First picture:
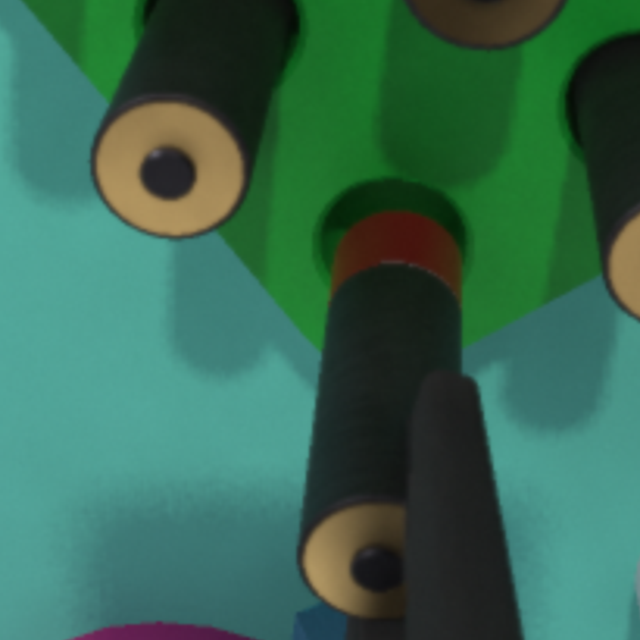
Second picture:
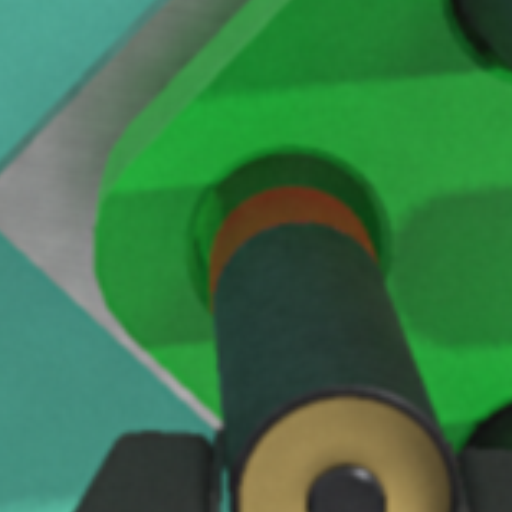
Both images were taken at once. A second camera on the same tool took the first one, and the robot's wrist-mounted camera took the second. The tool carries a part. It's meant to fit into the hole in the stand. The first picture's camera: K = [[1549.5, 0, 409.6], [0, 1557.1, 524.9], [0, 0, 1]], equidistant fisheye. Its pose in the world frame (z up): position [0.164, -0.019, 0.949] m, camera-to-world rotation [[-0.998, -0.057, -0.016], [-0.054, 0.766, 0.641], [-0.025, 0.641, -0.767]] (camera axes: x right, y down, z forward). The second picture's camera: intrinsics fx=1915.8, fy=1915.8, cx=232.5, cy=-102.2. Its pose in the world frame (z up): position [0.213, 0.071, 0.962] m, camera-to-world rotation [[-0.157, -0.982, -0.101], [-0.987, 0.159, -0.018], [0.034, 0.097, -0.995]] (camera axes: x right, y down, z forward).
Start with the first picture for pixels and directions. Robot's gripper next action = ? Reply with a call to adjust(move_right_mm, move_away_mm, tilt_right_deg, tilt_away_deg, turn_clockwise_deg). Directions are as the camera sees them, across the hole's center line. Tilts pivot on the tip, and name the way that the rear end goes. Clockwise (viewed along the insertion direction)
adjust(-0.7, -0.1, 0, 0, 0)
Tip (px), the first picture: (397, 266)
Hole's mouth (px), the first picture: (393, 248)
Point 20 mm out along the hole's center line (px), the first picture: (386, 345)
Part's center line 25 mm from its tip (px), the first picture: (389, 394)
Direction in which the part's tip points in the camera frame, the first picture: [0.03, -0.64, 0.77]
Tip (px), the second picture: (291, 266)
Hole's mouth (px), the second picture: (289, 247)
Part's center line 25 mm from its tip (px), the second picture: (313, 363)
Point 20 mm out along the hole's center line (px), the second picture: (305, 318)
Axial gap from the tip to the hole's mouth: 4 mm
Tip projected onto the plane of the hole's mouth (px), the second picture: (288, 254)
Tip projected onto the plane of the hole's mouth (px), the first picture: (398, 250)
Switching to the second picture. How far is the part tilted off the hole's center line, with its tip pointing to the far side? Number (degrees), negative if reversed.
0
